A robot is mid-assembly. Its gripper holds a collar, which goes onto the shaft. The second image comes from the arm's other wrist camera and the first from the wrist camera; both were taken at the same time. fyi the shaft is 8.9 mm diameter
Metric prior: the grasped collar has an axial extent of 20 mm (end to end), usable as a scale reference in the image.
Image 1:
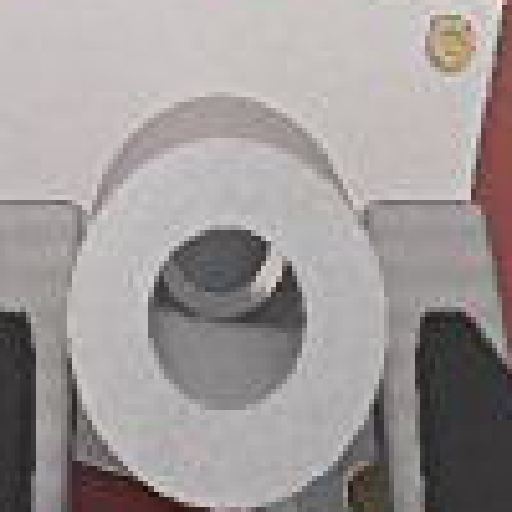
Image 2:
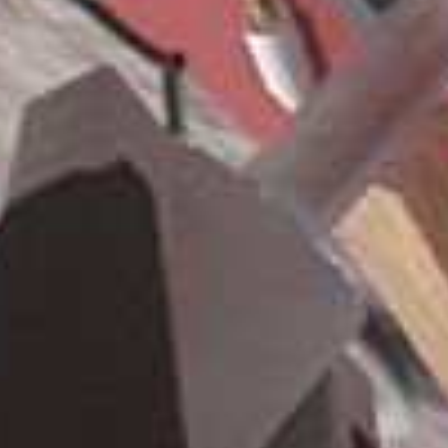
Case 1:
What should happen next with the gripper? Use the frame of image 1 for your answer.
It's lined up and straight, so slide it straight on.
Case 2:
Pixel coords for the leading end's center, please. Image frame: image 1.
(221, 241)
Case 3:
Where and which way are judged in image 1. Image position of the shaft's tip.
(219, 234)
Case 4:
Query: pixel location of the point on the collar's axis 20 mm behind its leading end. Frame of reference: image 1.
(227, 316)
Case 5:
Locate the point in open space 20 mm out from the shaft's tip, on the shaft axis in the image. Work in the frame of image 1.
(225, 306)
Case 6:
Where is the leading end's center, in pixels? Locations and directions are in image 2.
(260, 228)
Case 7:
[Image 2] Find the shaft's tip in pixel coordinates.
(283, 203)
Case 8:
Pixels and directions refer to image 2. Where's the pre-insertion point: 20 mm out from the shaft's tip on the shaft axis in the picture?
(116, 392)
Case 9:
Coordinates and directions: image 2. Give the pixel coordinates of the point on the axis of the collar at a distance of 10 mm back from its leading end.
(177, 321)
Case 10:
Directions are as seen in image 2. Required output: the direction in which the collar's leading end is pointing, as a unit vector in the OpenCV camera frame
[0.66, -0.70, 0.27]
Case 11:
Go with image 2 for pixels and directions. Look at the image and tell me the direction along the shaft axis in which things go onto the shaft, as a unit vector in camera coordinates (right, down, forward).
[0.66, -0.70, 0.27]
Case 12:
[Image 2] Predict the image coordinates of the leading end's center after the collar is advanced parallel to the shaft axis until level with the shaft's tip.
(282, 203)
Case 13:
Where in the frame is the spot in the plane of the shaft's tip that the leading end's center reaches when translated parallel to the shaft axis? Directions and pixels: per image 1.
(220, 233)
